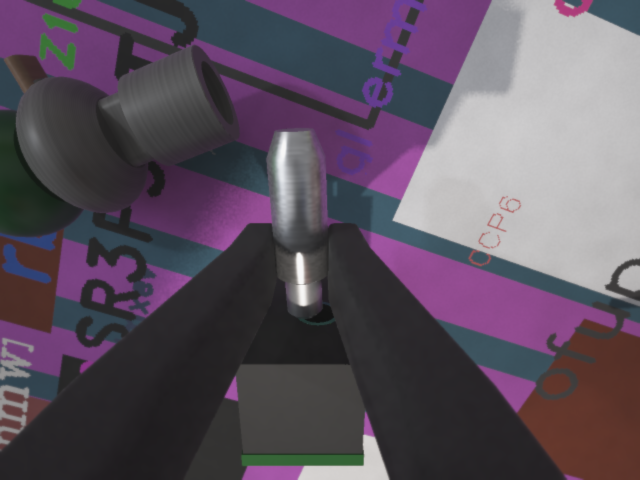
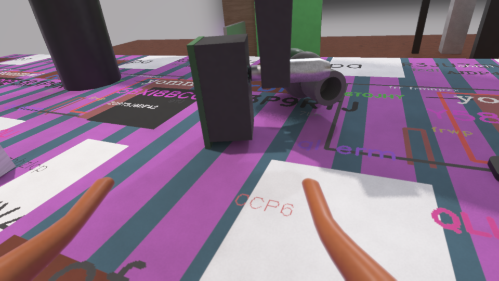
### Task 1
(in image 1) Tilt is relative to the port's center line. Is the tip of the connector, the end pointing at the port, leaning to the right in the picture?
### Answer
Yes
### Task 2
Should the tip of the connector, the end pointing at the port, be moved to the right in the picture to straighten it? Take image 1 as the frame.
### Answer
No
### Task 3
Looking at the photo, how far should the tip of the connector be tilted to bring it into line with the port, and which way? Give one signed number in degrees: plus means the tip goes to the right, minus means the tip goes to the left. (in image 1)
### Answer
-2°
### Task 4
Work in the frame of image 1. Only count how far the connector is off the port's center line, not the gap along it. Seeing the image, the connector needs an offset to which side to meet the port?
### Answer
The right
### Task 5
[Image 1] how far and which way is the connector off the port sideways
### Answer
4.0 mm left
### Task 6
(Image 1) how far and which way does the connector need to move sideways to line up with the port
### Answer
4.0 mm right
